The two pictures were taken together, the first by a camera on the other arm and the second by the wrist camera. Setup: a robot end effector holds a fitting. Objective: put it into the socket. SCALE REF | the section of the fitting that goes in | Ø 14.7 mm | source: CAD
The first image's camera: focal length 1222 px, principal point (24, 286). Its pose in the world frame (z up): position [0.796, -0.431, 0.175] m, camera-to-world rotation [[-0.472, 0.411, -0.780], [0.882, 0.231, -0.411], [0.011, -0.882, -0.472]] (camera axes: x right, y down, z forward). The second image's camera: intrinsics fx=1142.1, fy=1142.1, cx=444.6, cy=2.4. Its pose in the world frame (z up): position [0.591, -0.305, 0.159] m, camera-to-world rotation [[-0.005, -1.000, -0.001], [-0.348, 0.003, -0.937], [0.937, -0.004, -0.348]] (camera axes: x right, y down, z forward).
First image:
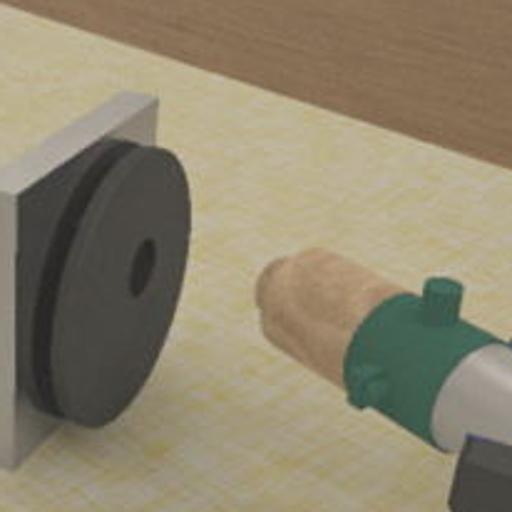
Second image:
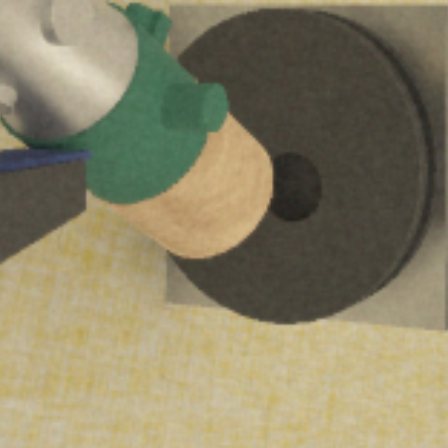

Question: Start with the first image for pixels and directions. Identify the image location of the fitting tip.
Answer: (278, 284)

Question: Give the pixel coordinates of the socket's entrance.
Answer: (143, 268)

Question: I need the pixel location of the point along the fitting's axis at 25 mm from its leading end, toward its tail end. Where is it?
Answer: (356, 329)

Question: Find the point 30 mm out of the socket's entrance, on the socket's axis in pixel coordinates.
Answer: (261, 299)

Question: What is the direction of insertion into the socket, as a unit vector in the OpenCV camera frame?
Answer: [-0.87, -0.24, 0.44]

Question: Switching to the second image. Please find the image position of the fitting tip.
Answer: (230, 209)

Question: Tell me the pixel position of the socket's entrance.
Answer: (290, 187)

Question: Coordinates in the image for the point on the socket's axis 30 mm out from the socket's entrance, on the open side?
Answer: (217, 206)

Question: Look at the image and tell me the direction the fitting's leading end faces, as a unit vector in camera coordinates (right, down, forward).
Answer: [0.28, 0.52, 0.81]

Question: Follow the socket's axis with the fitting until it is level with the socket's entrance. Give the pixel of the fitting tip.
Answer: (310, 187)

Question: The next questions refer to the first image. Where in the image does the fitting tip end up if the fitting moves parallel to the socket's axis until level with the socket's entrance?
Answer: (143, 250)

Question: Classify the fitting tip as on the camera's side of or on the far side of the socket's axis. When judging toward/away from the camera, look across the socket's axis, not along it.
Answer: camera's side

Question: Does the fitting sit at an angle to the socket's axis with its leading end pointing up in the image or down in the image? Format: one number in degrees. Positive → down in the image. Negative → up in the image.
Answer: -12

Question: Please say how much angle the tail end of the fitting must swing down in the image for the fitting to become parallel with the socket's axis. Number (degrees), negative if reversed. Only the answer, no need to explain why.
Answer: -12

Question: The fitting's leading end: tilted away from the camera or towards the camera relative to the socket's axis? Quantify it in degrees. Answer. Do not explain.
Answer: 27° away

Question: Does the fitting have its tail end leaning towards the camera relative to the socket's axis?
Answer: yes

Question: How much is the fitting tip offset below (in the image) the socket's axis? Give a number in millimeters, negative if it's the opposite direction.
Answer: -4

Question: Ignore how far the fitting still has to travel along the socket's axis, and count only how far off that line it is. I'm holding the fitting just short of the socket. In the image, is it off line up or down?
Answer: up
